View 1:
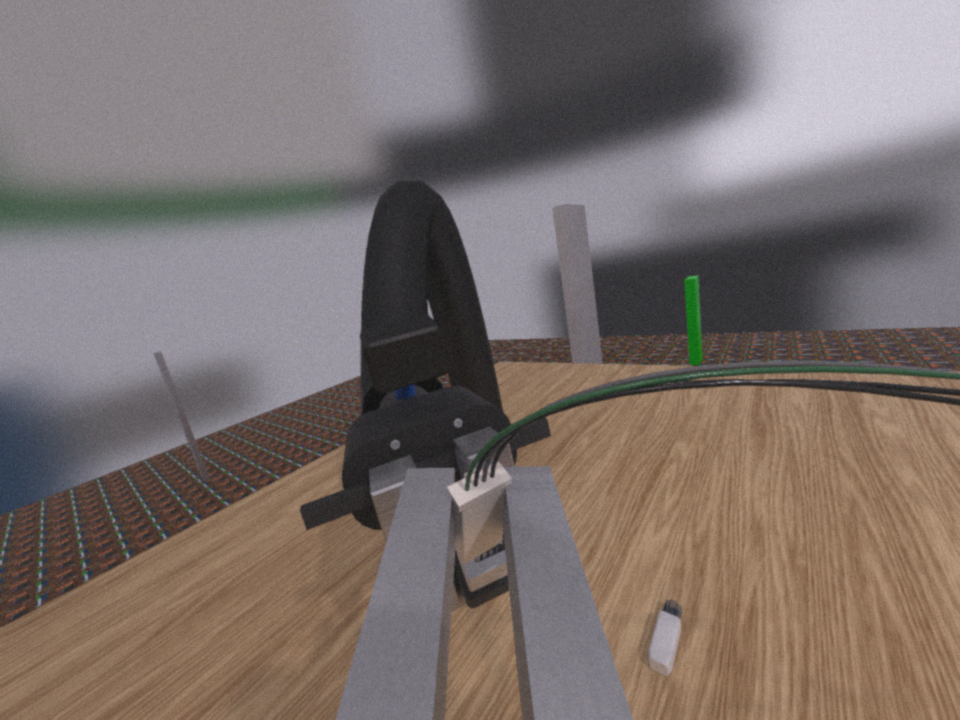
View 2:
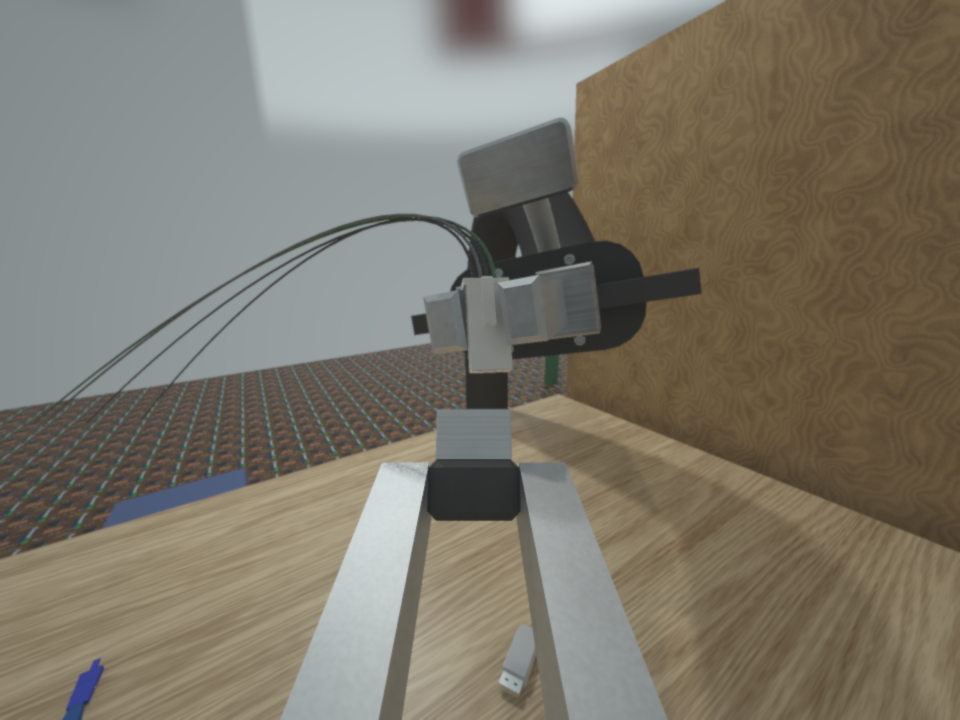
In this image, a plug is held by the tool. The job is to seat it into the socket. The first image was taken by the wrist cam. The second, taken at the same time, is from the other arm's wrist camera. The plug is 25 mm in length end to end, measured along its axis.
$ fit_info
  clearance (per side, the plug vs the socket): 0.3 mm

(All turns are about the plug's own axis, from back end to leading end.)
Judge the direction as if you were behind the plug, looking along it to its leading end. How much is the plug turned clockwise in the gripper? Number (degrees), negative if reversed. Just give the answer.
-30

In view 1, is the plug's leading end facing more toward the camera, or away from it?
away
